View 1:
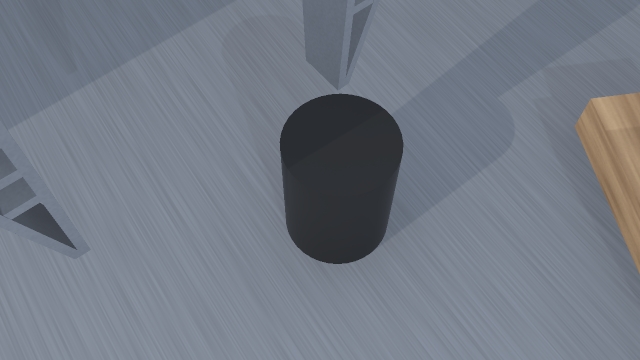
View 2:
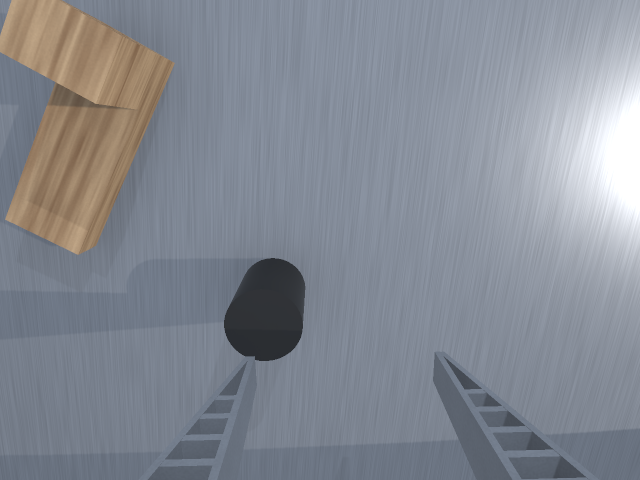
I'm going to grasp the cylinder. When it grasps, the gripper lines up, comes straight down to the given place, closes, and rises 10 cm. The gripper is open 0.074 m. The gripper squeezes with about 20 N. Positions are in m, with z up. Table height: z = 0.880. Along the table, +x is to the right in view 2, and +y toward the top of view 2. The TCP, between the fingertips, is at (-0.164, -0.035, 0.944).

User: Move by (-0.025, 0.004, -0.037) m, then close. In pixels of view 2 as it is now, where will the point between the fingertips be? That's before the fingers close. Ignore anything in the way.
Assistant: (290, 319)

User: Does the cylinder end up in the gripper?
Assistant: Yes.

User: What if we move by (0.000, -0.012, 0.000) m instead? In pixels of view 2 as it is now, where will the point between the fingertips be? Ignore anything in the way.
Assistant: (344, 393)

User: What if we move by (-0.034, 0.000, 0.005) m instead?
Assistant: (261, 375)

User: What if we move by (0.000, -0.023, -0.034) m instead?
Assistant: (339, 370)

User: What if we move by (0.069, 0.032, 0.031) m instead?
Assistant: (565, 333)
